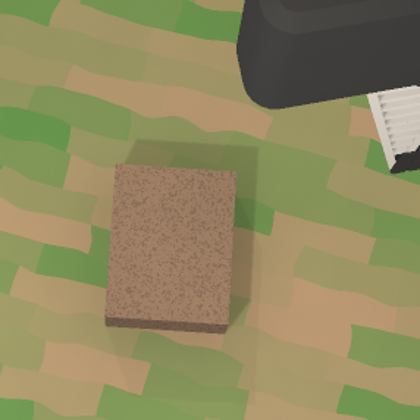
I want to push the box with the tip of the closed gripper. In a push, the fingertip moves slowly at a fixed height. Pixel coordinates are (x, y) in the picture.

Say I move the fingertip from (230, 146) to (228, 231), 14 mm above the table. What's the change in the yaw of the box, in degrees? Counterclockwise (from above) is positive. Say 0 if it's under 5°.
-27
